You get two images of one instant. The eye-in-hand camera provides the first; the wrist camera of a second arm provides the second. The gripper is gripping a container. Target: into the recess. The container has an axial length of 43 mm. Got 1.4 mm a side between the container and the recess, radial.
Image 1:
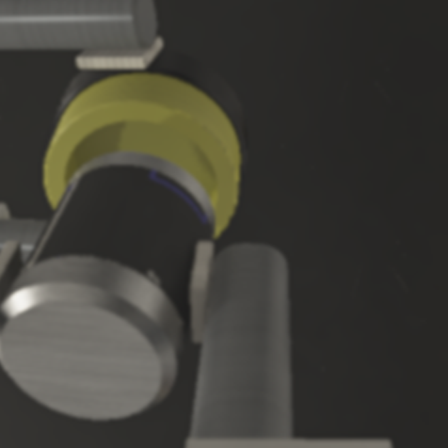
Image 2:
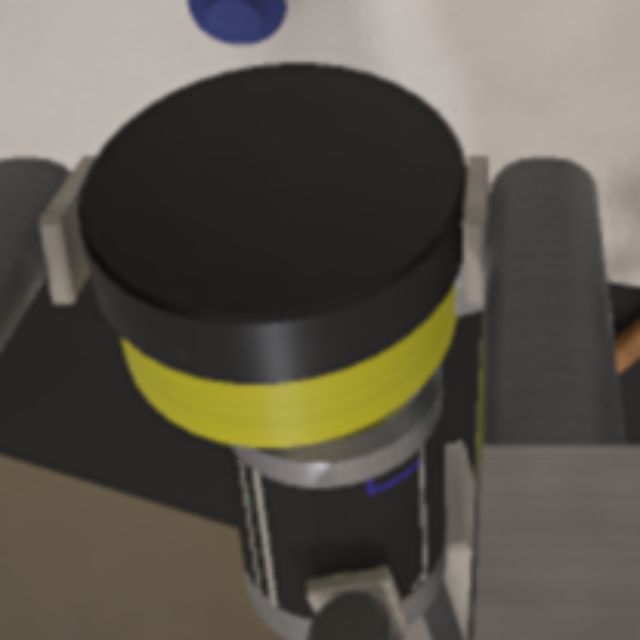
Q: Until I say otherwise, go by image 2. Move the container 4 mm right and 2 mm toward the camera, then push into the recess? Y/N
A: No. That move goes the wrong way. Tilt the container's back end 6.3° away from the camera, pivoting on its leading end. Move the container 4 mm left and 2 mm toward the camera. Then guide it straight in.
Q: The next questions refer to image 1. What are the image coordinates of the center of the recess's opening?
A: (141, 187)
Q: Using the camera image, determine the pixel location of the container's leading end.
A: (142, 211)
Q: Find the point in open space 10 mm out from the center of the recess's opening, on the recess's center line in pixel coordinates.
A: (135, 213)
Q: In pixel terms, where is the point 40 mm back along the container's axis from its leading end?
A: (85, 351)
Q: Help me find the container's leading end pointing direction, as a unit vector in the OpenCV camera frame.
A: [0.13, -0.58, 0.80]
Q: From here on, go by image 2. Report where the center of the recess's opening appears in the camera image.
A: (294, 311)
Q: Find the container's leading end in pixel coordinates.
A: (330, 366)
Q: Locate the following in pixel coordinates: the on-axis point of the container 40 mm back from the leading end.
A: (347, 556)
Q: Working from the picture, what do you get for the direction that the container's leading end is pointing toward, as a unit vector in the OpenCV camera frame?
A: [0.01, -0.86, -0.51]
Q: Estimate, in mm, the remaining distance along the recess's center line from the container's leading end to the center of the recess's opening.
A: 14 mm
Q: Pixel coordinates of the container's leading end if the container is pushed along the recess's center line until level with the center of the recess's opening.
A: (322, 295)
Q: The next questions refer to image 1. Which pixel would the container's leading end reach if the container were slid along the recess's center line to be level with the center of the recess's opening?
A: (150, 173)
